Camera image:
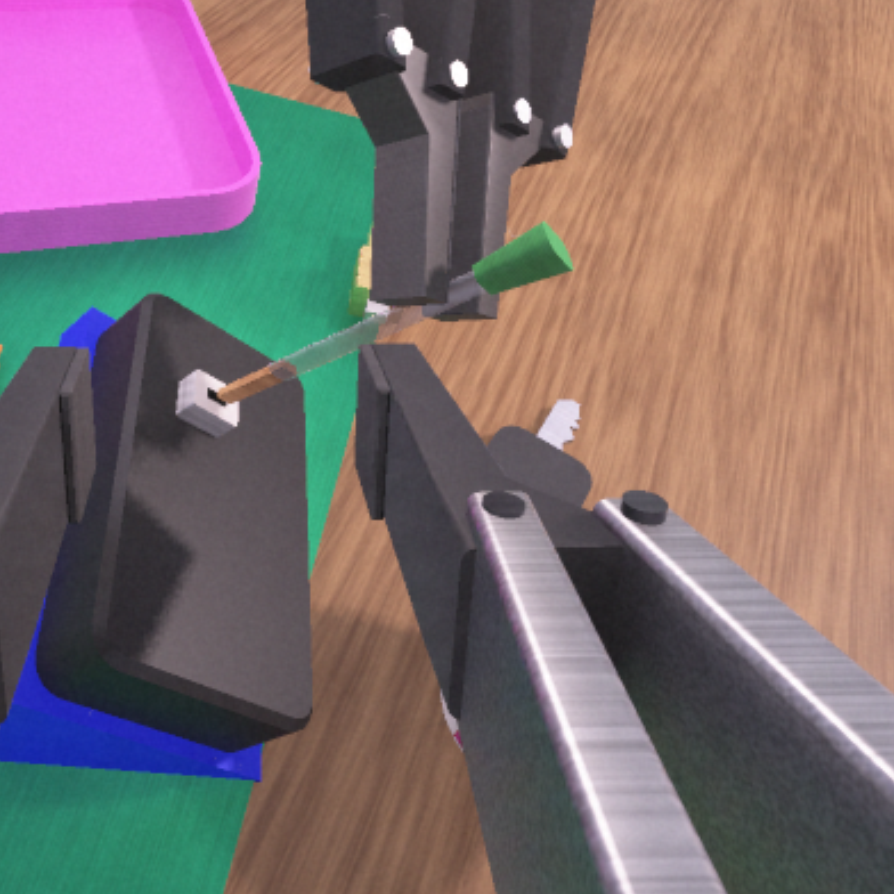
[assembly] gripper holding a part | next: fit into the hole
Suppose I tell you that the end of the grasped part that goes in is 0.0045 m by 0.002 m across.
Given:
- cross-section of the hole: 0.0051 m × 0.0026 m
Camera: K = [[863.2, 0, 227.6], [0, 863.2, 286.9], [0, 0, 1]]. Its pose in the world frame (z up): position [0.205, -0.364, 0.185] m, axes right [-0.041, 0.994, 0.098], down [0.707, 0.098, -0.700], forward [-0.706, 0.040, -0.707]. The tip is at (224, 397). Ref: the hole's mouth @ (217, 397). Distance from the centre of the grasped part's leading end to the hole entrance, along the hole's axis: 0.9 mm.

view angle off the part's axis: 56 deg
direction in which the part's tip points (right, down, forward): [-0.76, 0.41, 0.51]
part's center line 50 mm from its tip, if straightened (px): (408, 270)
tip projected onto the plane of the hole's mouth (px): (221, 399)

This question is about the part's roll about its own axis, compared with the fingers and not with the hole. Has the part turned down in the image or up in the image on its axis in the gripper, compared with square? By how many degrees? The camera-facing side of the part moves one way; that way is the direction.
Can't tell exactly from this view: probably between 42 deg up and 3 deg up. A closer look or another angle would help.

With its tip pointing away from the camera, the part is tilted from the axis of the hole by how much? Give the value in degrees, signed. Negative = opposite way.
-4

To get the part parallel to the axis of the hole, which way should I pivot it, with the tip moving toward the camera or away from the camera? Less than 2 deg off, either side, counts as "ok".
away

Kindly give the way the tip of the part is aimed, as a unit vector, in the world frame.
[-0.04, -0.70, -0.72]

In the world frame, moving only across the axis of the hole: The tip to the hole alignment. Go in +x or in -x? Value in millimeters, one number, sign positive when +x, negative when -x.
0.2

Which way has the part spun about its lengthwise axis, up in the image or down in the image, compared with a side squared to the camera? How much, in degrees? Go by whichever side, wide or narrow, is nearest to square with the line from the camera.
Unclear from this view: probably between 42 deg up and 3 deg up. A closer look or another angle would help.

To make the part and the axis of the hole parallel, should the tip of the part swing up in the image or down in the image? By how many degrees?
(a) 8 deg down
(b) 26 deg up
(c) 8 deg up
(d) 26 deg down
a

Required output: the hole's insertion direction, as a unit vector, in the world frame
[0.00, -0.57, -0.82]

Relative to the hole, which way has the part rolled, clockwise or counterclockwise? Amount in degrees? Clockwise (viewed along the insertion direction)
Can't tell exactly from this view: probably between 25 deg clockwise and 15 deg counterclockwise. I'd look again from closer, or from another side.

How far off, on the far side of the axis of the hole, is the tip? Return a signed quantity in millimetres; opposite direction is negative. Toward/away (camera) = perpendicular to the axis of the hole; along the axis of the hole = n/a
0.9
